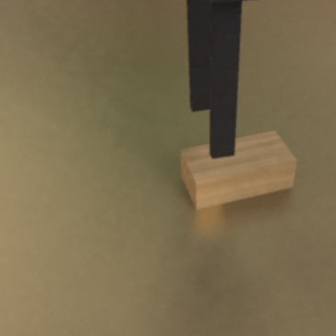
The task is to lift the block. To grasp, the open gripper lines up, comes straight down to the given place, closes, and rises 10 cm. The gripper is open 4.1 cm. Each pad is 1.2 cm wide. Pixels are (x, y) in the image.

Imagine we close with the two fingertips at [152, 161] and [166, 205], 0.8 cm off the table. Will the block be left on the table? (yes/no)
yes
